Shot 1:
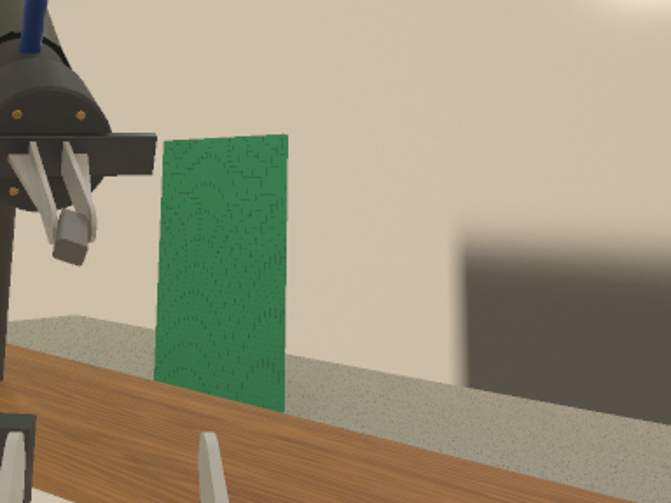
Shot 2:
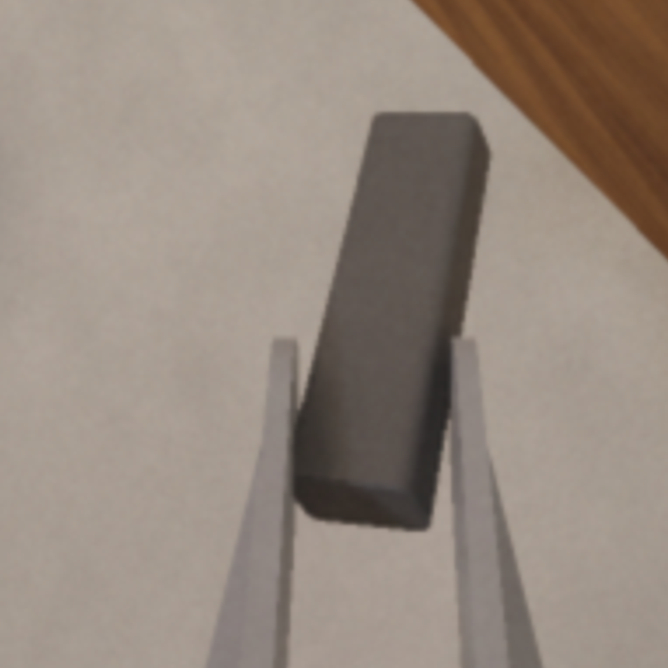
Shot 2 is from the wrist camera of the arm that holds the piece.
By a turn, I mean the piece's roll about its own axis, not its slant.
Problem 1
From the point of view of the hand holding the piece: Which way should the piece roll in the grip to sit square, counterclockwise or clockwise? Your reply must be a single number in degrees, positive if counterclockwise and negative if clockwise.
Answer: -17

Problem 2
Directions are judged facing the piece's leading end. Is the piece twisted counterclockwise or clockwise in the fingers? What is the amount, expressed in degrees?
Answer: clockwise, 17°

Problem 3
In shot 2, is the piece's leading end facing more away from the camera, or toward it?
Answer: away
